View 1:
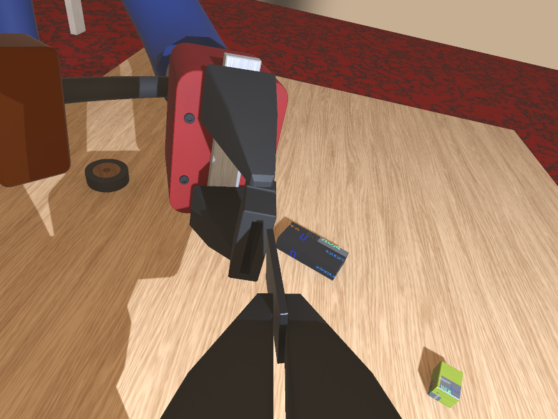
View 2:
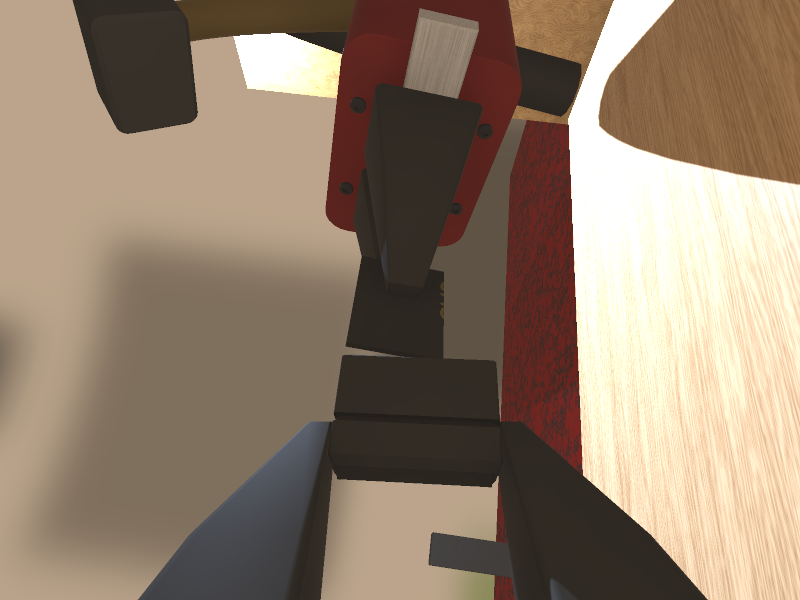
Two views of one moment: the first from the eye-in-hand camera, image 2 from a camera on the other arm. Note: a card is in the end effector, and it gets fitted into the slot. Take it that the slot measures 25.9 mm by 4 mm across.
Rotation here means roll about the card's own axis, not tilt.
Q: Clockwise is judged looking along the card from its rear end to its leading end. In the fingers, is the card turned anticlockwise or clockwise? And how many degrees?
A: clockwise, 0.1 degrees
